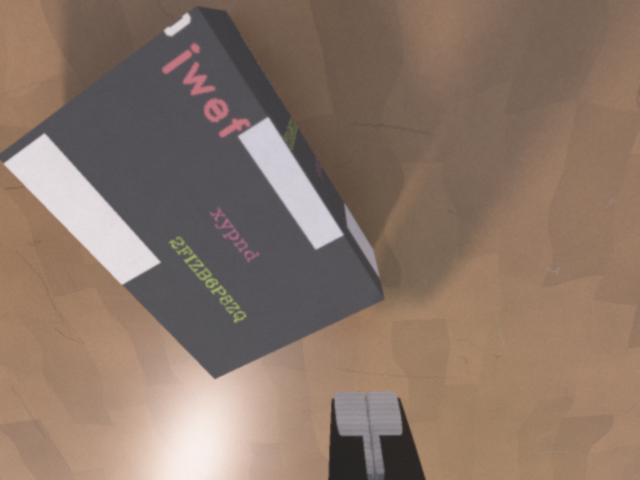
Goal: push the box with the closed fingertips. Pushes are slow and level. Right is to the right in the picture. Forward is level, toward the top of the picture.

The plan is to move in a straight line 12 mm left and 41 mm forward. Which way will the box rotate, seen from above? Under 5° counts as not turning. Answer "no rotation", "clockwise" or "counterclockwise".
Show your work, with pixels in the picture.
The push goes from (364, 405) to (319, 274).
In the picture, it goes mostly up.
The center of mass is at (219, 211). Projected to the push's height, it's at (213, 223).
The push's line passes right of the center of mass.
Pushing up, right of the center of mass, turns it counterclockwise.
Answer: counterclockwise
